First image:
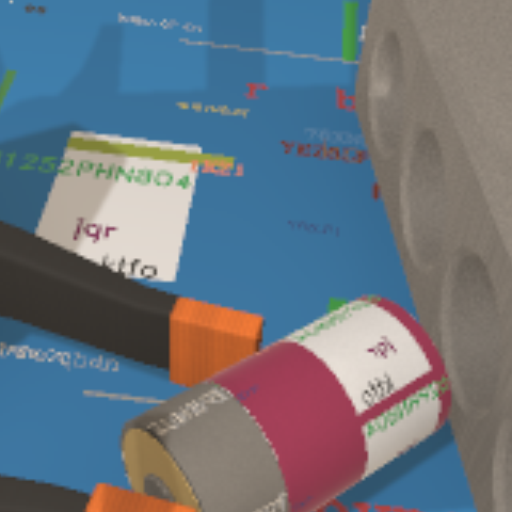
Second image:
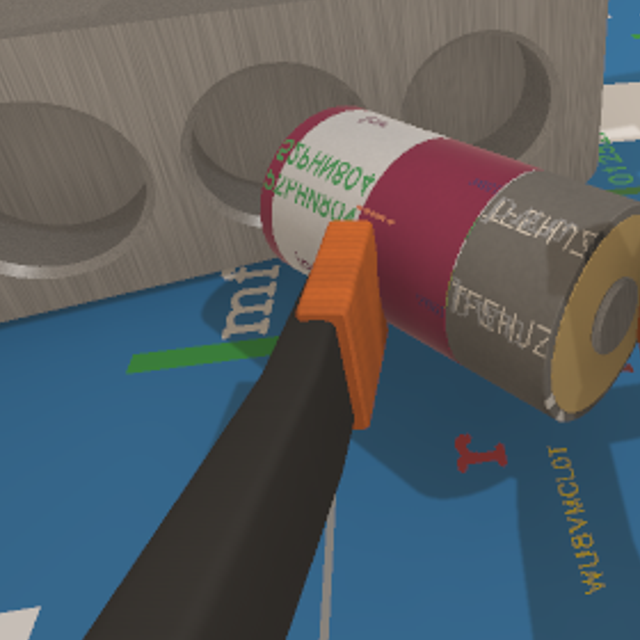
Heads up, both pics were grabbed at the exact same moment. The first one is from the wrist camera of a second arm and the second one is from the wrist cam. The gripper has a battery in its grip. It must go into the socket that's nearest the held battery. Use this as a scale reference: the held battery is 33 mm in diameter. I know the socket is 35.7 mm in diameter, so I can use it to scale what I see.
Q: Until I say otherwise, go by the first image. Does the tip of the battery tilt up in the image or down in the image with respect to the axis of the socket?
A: Up
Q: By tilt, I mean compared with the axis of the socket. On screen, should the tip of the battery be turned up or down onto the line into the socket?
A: down
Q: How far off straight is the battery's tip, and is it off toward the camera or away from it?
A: 21°, away from the camera
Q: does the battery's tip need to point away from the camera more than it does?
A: no
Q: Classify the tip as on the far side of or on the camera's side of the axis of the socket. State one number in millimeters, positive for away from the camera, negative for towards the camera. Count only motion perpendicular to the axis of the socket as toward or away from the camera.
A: -4.1
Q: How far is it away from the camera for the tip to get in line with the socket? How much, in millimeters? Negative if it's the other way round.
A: 4.1
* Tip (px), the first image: (396, 363)
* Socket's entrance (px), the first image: (468, 331)
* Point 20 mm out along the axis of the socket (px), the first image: (383, 334)
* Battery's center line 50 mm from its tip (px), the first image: (212, 472)
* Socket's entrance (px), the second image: (283, 150)
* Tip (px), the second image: (334, 188)
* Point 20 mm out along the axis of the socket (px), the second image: (294, 198)
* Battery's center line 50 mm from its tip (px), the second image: (547, 285)
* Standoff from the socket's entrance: 18.5 mm
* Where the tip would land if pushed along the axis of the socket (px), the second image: (320, 146)
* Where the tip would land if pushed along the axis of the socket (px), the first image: (476, 360)
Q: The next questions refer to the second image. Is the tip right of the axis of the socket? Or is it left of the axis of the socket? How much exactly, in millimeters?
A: Right, 7.6 mm
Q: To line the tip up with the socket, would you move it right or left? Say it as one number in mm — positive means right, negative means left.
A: -7.6
